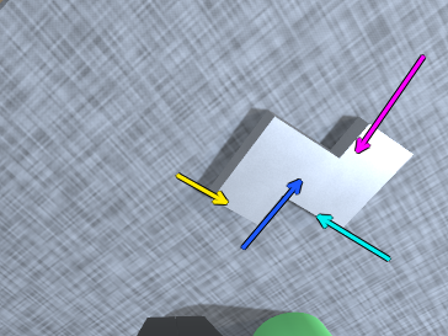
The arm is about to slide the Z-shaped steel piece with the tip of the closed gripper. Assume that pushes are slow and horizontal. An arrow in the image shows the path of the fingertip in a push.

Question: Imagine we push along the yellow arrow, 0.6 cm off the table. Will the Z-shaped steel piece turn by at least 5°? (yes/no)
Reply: yes
